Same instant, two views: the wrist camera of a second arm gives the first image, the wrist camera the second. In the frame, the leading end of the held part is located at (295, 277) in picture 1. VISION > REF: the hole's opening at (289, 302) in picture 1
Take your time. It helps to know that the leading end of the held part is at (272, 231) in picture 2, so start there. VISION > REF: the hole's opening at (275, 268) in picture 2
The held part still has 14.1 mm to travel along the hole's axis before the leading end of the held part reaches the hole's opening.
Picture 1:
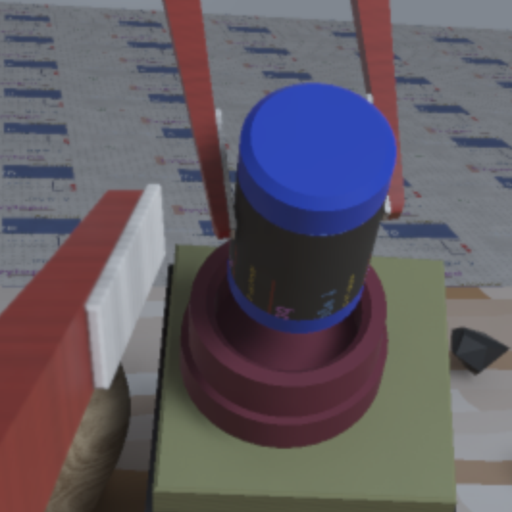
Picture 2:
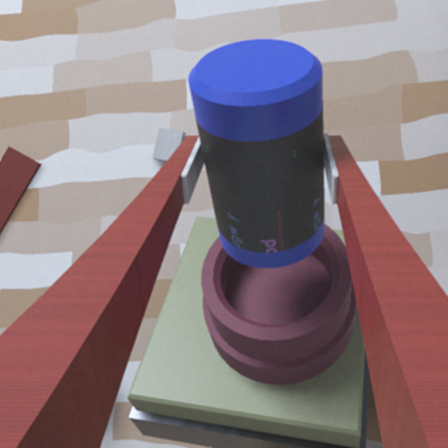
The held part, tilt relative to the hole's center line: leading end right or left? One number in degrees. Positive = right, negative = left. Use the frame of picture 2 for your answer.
-0.9
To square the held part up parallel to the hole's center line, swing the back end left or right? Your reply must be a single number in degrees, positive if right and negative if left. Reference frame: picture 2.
-0.9
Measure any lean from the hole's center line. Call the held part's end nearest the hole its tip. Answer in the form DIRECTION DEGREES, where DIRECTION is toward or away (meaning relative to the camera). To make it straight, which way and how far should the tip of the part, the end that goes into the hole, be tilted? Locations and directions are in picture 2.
away 6.1
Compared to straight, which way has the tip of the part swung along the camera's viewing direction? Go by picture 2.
Toward the camera
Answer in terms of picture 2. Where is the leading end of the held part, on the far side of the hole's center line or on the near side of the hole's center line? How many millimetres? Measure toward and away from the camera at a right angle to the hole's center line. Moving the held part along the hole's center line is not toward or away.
3 mm to the far side
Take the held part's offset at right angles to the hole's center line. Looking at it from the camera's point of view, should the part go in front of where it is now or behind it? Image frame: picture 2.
front
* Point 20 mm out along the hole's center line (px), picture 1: (295, 251)
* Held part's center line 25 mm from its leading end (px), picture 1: (305, 218)
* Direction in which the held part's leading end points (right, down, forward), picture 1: [-0.15, 0.52, 0.84]
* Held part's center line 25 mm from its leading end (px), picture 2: (265, 164)
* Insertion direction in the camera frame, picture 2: [0.07, 0.73, 0.68]
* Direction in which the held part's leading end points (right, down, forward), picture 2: [0.06, 0.80, 0.60]
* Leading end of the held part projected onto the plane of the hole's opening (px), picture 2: (276, 259)
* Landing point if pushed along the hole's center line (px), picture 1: (291, 313)
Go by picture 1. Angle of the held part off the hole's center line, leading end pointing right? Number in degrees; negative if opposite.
-1.3
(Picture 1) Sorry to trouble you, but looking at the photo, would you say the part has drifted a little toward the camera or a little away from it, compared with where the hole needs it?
toward
